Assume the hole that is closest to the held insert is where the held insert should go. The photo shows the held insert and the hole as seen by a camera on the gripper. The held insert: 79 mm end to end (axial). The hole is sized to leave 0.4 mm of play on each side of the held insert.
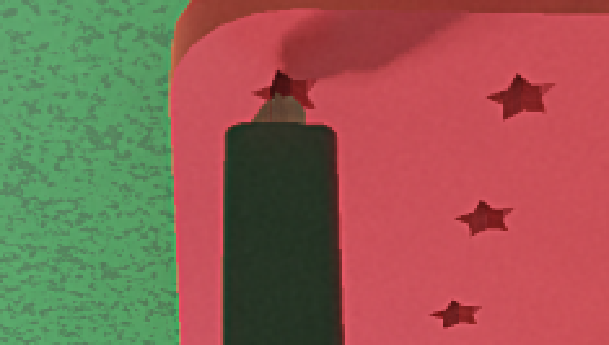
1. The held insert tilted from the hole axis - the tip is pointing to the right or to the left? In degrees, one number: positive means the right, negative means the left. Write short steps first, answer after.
Tip at (280, 102)
20 mm back along its center line: (281, 277)
If it were straight, that would be at (282, 278)
The difference has a component of 0.6 px to the left
At about 11.32 px/mm, that's 0.6 / 11.32 = 0.1 mm
Its tail end leans asin(0.1 / 20) = 0° that way
Final answer: 0
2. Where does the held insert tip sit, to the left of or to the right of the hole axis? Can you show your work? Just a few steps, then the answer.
Tip at (280, 102), hole at (287, 93)
Gap along the axis ≈ 2.1 mm
Pushed straight in, it lands at (279, 85)
Its miss has a component of 7.2 px to the left
Scale that way ≈ 10.41 px/mm
Offset = 7.2 / 10.41 = 0.7 mm
Final answer: Left
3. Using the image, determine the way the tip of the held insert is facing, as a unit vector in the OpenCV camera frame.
[0.00, -0.89, 0.45]
